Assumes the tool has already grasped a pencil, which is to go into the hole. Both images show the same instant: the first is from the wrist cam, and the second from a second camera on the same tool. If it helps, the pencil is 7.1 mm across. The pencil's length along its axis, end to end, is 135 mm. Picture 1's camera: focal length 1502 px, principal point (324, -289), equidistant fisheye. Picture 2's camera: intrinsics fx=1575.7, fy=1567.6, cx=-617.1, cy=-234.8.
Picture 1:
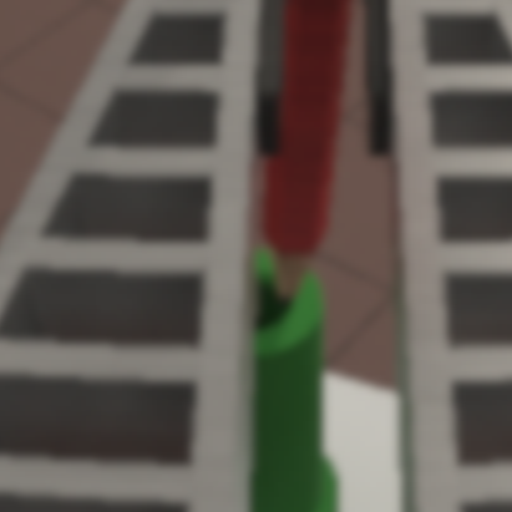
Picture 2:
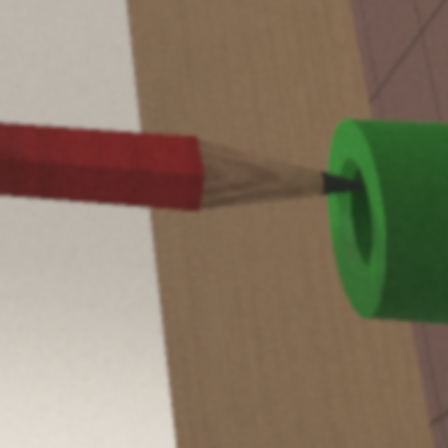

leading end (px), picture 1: (287, 308)
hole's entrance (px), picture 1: (249, 300)
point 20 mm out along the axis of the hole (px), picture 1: (243, 172)
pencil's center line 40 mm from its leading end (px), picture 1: (311, 43)
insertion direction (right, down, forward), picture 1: [0.00, 0.90, 0.43]
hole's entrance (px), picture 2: (354, 217)
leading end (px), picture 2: (361, 186)
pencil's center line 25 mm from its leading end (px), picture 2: (39, 161)
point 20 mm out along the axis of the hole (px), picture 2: (96, 202)
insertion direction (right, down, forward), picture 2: [0.96, -0.02, -0.29]
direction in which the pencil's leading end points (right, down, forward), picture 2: [0.98, 0.03, -0.21]
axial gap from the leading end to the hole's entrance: 0 mm
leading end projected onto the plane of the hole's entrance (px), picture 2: (364, 186)
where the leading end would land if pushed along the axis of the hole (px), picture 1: (287, 309)
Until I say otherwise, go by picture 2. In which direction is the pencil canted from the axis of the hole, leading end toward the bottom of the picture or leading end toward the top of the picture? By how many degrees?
down, 1°
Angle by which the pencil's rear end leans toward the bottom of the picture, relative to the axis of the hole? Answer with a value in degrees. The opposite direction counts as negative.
-1
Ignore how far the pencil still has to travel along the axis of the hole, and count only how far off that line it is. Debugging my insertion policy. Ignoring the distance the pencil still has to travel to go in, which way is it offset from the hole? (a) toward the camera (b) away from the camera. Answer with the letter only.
a
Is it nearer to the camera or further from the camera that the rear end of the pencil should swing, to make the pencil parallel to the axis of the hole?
further
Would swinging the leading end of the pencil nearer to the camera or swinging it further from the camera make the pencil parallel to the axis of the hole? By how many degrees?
nearer, 5°
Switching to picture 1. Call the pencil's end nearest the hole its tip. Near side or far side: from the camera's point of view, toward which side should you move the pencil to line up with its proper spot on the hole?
Far side
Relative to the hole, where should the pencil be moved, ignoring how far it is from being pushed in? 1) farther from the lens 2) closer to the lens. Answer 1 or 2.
1
